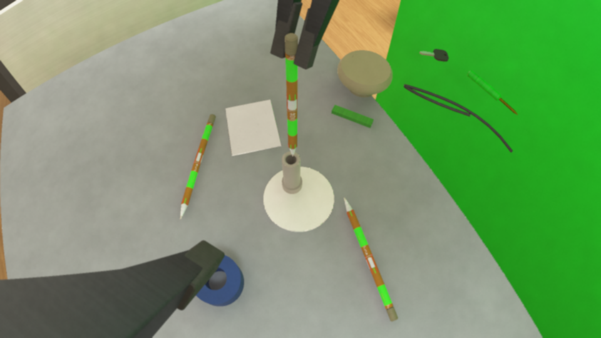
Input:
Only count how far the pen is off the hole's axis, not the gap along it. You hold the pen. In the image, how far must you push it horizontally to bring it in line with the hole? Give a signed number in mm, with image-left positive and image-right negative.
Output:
+2 mm
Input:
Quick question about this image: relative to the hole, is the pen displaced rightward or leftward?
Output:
It's displaced rightward.
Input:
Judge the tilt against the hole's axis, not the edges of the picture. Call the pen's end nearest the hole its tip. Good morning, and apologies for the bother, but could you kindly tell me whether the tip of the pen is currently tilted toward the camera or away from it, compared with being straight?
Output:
Toward
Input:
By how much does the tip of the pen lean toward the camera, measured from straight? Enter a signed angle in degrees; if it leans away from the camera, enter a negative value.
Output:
2°
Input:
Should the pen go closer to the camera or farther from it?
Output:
Closer
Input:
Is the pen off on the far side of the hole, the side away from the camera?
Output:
Yes
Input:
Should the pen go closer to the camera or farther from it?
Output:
Closer
